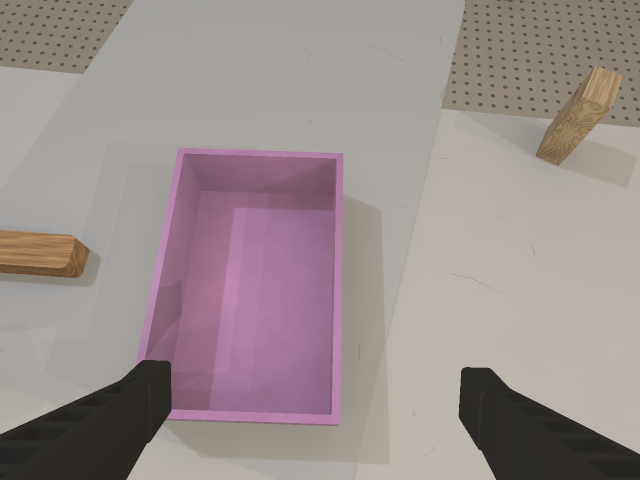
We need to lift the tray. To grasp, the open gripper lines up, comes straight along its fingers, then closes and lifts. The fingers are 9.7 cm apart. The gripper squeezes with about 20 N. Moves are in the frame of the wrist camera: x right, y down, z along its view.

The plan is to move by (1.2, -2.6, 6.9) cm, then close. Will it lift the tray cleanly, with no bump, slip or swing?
No.
